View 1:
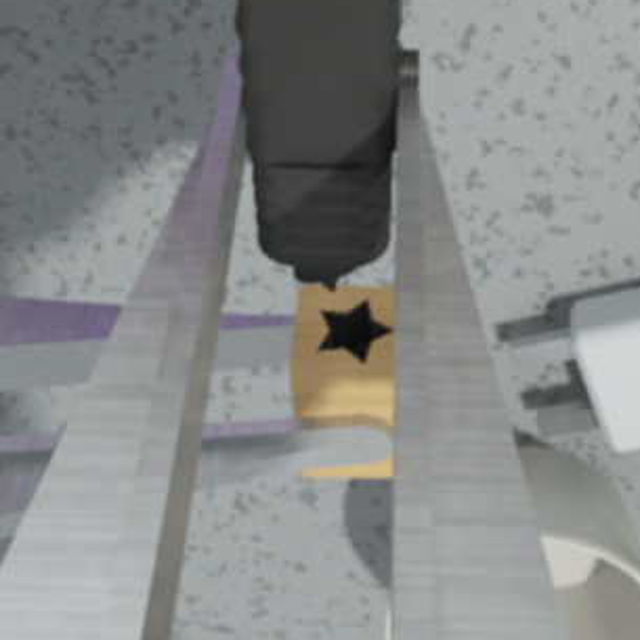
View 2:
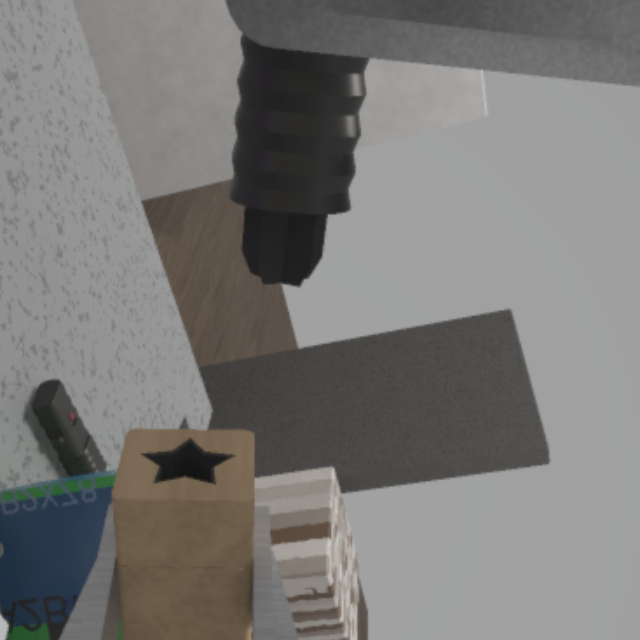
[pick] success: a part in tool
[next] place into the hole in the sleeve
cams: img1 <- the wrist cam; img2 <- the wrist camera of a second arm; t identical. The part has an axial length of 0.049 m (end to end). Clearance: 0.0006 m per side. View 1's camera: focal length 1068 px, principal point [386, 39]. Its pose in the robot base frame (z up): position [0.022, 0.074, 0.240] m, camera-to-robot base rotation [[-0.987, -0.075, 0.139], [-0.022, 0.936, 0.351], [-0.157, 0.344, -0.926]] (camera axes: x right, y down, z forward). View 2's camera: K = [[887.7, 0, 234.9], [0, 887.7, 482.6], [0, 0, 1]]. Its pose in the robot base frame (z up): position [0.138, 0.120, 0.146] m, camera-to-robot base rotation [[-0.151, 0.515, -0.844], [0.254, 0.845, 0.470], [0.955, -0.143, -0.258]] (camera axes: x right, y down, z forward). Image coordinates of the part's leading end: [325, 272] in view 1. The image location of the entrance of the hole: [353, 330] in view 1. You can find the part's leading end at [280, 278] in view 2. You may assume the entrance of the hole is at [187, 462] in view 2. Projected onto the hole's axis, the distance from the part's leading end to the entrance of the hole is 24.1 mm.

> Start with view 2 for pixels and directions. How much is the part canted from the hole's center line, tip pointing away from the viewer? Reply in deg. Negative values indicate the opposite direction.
-2
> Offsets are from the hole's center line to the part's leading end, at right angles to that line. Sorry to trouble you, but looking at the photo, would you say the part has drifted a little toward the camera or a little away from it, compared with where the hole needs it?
toward
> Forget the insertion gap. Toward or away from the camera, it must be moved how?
Away from the camera
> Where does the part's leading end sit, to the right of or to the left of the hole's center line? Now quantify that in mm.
10.5 mm right
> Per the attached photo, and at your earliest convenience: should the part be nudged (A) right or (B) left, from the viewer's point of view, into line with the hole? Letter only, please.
B
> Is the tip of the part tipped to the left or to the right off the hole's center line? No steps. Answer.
left
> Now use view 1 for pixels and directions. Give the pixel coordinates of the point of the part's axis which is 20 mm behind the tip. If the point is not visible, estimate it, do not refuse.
[322, 159]
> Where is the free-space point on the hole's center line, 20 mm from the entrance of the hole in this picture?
[347, 233]
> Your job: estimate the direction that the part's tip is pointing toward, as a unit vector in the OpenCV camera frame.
[-0.02, 0.77, 0.64]
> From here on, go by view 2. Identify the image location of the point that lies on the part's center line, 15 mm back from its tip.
[295, 129]
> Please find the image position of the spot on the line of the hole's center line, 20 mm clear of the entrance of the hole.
[184, 307]
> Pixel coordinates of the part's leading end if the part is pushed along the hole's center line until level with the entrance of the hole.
[272, 471]
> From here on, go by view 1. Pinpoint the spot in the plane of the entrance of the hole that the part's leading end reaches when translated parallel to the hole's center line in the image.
[335, 392]
